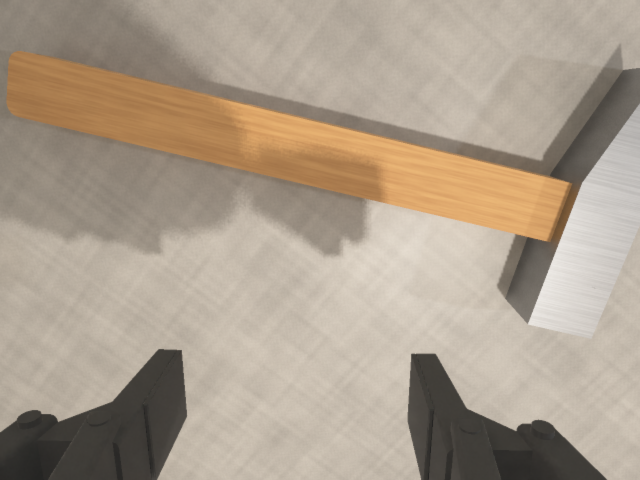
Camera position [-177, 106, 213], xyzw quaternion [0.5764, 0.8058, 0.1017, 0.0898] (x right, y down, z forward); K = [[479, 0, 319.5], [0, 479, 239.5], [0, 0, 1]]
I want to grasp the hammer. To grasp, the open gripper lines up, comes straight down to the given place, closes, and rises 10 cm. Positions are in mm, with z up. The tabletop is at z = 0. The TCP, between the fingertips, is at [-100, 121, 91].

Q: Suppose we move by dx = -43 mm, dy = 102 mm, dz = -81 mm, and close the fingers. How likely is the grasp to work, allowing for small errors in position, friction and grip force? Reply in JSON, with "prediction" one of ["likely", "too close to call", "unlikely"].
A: {"prediction": "likely"}

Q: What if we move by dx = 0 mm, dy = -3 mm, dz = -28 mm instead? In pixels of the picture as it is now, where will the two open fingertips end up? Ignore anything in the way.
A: [200, 336] and [389, 339]

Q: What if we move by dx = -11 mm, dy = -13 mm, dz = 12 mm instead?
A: [133, 357] and [384, 362]

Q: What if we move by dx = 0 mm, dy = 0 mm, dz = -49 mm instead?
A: [223, 314] and [390, 316]

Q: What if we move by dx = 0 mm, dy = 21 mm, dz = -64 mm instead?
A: [277, 313] and [431, 315]

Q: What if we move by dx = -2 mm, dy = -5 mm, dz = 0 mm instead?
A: [170, 371] and [395, 375]

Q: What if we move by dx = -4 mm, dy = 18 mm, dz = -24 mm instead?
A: [260, 350] and [454, 353]

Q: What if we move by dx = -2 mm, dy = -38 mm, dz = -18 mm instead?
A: [90, 313] and [292, 315]
